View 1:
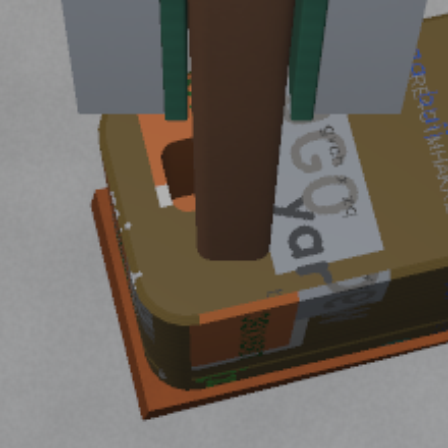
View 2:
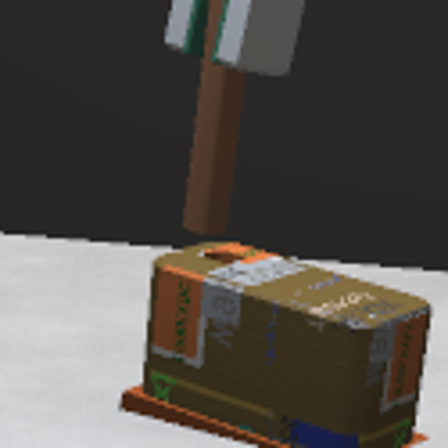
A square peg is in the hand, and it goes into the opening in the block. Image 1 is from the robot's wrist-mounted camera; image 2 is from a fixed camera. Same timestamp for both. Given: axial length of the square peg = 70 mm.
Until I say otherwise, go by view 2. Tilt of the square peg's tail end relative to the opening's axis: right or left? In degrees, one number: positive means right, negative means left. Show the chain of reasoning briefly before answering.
Tip at [204, 229]
30 mm back along its center line: [220, 102]
If it were straight, that would be at [216, 103]
The difference has a component of 3.6 px right
At about 4.29 px/mm, that's 3.6 / 4.29 = 0.8 mm
Its tail end leans asin(0.8 / 30) = 2° that way, so its tip points left
Final answer: 2

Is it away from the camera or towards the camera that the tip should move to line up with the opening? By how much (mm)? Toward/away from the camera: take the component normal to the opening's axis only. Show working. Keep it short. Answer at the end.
View 2: tip at [204, 229], opening at [223, 256]
View 1: tip at [233, 225], opening at [203, 171]
Let g be the gap along the axis, d the offset away from view 2's camera, and s the offset to the right in view 2
s ≈ -5.4 mm
In view 2 it looks 5.9 mm out along the axis: 0.96 g + 0.27 d = 5.9
In view 1 it looks 3.4 mm across the axis (right is positive): -0.75 d + 0.66 s = 3.4
Solving: g = 8.8 mm, d = -9.3 mm
Final answer: 9.3 mm away

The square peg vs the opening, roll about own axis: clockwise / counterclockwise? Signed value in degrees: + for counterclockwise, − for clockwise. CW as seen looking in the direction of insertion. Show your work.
Across its tip, its midline runs from [191, 230] to [217, 228]
Matched to the opening, that would run from [194, 231] to [214, 227]
So it's rolled about 14° clockwise
Final answer: -14

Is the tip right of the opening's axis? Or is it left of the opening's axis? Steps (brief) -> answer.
Tip at [204, 229], opening at [223, 256]
Gap along the axis ≈ 8.8 mm
Pushed straight in, it lands at [201, 265]
Its miss has a component of 22.0 px left
Scale that way ≈ 4.11 px/mm
Offset = 22.0 / 4.11 = 5.4 mm
Final answer: Left

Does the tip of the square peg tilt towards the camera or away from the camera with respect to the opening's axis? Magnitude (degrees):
2° towards

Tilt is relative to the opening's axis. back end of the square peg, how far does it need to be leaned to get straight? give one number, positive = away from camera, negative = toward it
-2°
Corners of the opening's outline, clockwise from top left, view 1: [157, 145], [230, 128], [248, 197], [175, 215]
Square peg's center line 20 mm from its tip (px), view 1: [235, 144]
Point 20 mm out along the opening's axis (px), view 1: [202, 96]
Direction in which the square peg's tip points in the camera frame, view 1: [0.01, 0.21, 0.98]
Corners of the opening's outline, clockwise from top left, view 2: [198, 255], [220, 249], [249, 258], [227, 264]
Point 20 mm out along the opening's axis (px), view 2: [232, 176]
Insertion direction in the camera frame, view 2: [-0.08, 0.91, 0.41]
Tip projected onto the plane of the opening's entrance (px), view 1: [231, 252]
